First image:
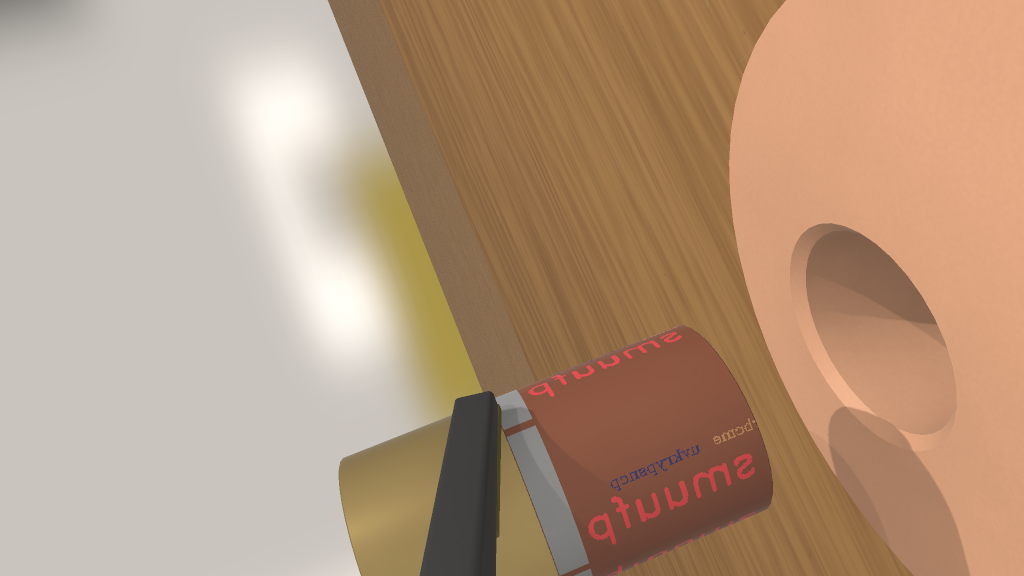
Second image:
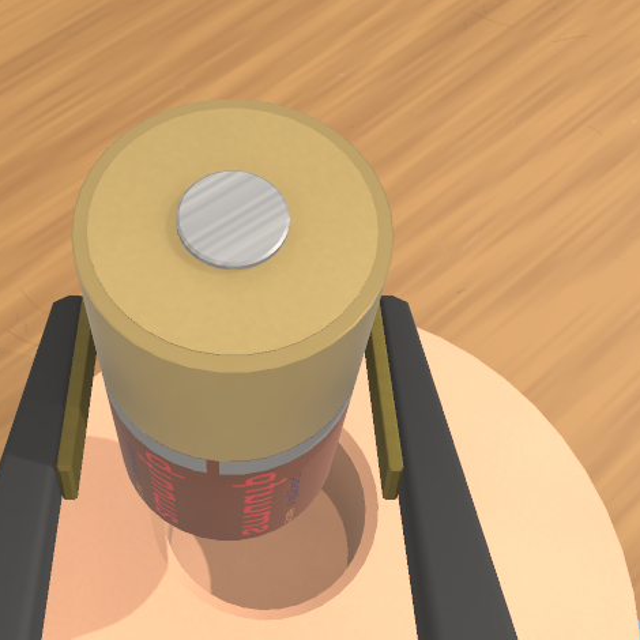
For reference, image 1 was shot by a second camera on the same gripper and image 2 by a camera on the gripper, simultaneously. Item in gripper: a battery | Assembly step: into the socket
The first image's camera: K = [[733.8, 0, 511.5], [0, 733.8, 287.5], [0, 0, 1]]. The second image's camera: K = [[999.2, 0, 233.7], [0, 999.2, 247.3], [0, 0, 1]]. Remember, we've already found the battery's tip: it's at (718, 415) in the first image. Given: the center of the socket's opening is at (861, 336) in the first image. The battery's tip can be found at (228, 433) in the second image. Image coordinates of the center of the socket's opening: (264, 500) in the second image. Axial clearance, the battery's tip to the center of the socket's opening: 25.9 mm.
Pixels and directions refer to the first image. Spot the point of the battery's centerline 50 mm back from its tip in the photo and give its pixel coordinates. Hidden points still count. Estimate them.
(440, 530)

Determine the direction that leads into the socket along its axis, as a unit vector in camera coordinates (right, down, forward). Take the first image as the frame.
[0.93, -0.36, 0.11]

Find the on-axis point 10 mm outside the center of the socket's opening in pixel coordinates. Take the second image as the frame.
(266, 482)

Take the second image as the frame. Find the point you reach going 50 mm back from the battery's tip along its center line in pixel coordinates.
(231, 275)

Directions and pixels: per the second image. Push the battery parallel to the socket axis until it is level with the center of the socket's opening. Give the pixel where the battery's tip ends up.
(228, 485)

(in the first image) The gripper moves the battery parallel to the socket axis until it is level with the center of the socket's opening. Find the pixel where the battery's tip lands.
(852, 359)

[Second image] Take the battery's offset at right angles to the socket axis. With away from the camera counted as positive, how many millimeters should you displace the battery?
-2 mm

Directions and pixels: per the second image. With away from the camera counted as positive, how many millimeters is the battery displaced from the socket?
2 mm

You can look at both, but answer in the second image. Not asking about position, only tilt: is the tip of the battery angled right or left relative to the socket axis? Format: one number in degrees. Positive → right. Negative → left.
-0.4

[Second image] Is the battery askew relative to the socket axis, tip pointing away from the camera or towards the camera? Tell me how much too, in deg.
away, 0.1°

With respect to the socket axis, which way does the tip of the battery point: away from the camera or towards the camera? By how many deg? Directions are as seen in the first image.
away, 0.3°

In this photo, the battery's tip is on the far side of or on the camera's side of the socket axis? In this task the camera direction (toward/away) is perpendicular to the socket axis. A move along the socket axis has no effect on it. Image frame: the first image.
far side

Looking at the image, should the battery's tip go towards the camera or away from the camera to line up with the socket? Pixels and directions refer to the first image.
towards
